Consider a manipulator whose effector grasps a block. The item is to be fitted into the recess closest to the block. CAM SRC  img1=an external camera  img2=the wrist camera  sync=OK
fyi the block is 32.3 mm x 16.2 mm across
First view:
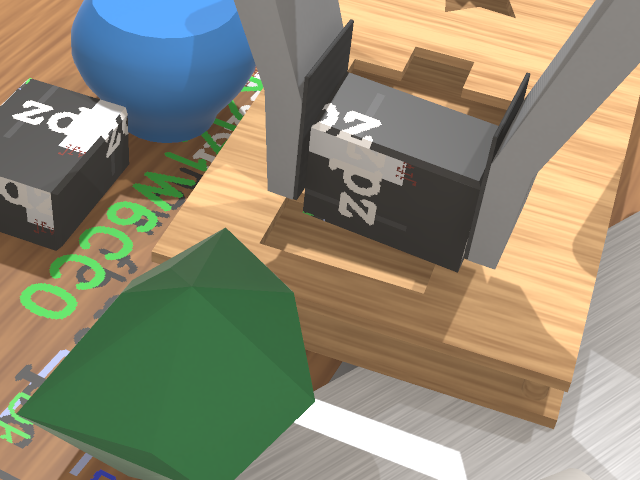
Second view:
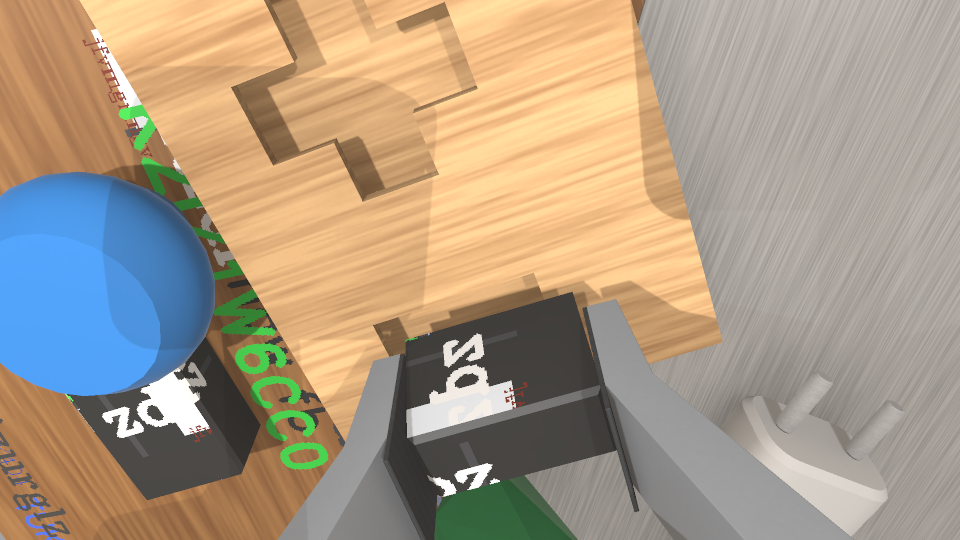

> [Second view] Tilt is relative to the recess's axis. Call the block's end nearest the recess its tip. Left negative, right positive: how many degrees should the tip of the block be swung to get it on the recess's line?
5°

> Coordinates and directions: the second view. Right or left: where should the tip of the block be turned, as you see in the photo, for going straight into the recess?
right

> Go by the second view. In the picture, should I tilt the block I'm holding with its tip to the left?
No

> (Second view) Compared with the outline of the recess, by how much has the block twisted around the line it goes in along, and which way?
Clockwise, 4°.

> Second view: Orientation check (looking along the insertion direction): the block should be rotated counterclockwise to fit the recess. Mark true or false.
True

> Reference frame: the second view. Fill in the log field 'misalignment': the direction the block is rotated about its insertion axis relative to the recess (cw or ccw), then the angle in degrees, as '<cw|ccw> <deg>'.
cw 4

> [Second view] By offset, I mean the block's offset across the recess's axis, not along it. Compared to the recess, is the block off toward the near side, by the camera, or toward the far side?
Toward the near side, 3 mm.

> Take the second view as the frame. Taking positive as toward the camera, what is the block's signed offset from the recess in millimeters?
+3 mm

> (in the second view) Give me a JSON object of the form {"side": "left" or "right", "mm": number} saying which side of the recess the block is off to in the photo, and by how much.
{"side": "right", "mm": 6}

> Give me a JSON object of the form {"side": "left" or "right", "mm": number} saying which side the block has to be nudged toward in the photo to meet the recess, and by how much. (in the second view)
{"side": "left", "mm": 6}

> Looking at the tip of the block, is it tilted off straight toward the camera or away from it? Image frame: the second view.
Toward
